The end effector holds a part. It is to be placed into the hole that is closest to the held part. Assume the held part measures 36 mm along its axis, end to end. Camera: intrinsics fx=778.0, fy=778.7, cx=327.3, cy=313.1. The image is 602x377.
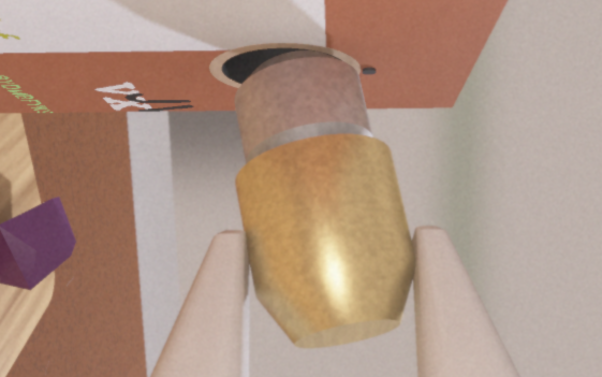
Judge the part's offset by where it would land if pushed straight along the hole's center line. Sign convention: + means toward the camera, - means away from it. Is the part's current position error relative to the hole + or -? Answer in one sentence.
The error is +.

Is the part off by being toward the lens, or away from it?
Toward the lens, 3.1 mm.

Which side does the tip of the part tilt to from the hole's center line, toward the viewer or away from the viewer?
away

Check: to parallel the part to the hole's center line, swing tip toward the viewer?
yes

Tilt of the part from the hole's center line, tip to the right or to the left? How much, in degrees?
10° left

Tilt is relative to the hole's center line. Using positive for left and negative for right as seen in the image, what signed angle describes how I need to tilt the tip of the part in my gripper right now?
-10°

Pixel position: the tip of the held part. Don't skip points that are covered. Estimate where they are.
(293, 75)

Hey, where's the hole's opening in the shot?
(285, 70)

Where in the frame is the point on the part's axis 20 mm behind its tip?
(322, 213)

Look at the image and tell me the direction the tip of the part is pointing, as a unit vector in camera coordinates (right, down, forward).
[-0.19, -0.96, 0.21]

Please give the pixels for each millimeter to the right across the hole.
7.2

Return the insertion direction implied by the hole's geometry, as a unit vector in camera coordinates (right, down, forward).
[-0.01, -1.00, 0.02]

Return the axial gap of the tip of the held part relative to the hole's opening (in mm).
1.7

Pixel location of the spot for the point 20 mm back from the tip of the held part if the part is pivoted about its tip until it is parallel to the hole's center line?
(295, 223)

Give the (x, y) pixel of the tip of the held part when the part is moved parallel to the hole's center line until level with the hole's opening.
(293, 63)
